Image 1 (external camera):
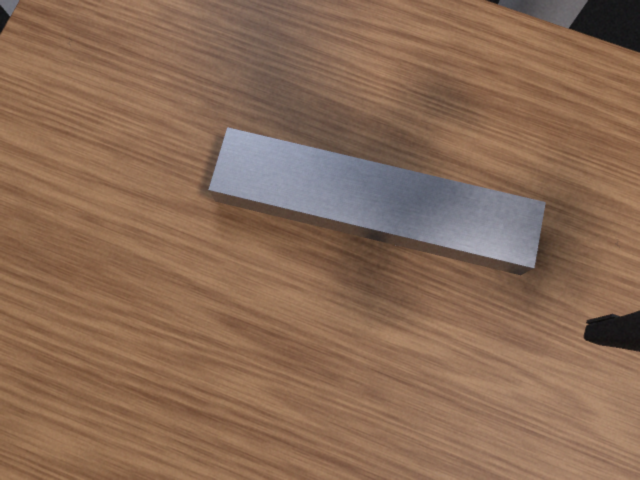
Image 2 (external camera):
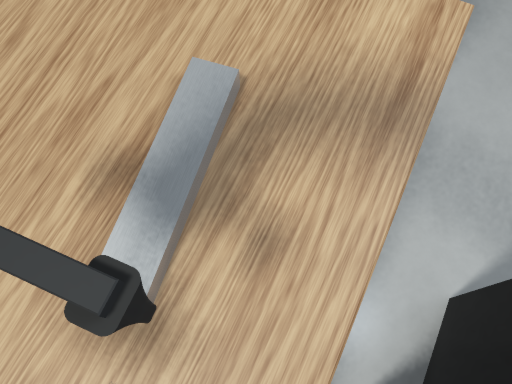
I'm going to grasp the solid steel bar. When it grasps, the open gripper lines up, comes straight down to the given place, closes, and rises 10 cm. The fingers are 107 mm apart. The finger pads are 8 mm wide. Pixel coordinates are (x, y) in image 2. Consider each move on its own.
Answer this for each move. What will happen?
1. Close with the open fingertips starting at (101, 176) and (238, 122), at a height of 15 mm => It slips out of the fingers as they lift.
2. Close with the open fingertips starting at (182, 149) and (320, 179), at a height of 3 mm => A finger hits the solid steel bar on the way in.
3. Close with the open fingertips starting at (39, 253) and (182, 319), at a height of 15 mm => It swings in the fingers, since they grip too far from its center of mass.
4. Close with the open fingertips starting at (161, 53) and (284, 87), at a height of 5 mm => The fingers miss it, and close on air.
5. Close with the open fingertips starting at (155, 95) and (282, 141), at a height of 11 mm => It swings in the fingers, since they grip too far from its center of mass.
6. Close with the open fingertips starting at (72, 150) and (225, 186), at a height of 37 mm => The fingers miss it, and close on air.
